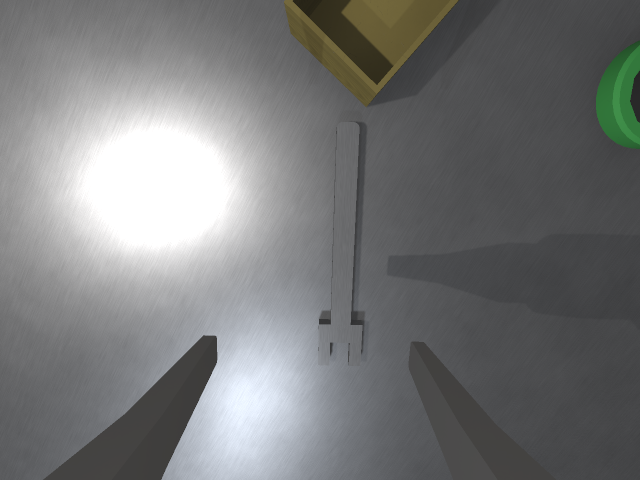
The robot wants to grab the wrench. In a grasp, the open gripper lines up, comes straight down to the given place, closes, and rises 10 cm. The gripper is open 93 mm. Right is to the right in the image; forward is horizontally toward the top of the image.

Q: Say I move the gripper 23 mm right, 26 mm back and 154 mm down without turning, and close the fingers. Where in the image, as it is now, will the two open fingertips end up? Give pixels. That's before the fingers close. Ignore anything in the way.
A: [291, 286] and [390, 289]

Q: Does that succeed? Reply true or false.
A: true
